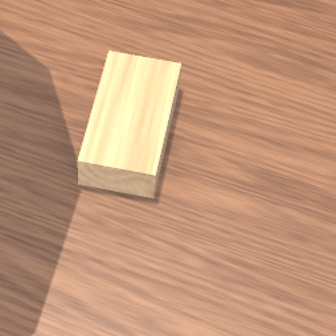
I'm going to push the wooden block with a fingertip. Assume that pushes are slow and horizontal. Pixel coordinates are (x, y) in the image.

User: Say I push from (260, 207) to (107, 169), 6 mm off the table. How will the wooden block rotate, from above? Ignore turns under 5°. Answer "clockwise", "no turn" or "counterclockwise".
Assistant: clockwise
